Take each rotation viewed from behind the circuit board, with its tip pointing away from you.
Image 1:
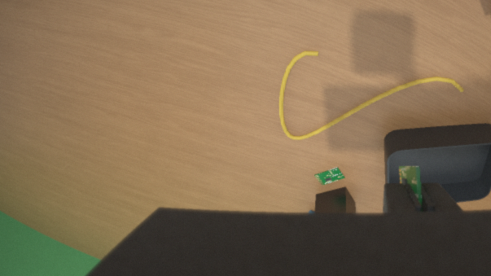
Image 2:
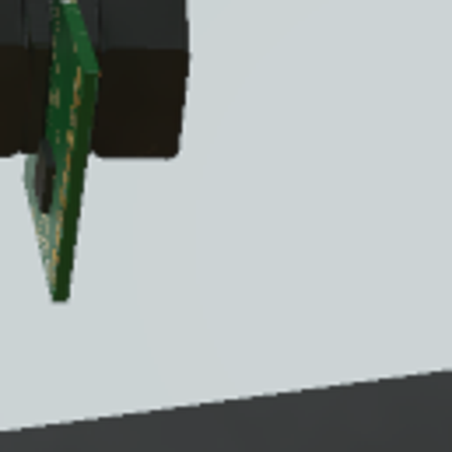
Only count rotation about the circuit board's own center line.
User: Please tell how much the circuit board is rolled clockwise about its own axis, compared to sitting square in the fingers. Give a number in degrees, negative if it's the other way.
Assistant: -4.4

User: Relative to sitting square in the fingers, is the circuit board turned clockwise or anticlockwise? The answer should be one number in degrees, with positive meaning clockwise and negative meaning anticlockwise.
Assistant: -4.4
